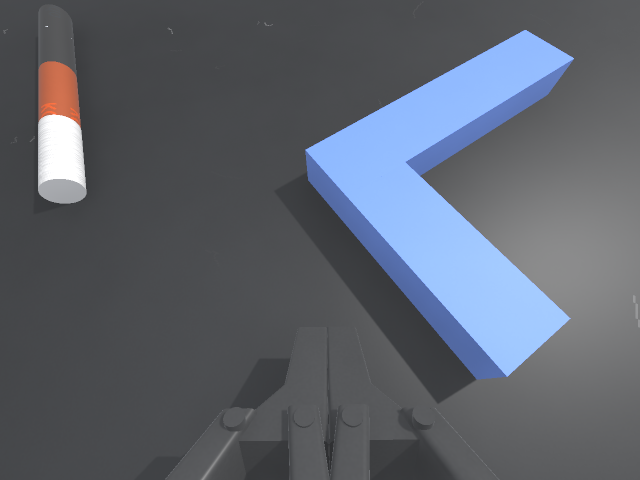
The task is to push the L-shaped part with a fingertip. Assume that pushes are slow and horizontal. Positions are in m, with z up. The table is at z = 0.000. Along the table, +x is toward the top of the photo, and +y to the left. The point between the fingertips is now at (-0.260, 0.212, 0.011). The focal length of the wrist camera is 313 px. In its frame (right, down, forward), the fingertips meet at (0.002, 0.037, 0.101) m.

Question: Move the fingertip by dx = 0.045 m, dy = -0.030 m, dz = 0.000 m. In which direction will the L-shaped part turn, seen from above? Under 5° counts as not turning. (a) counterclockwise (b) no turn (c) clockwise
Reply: b
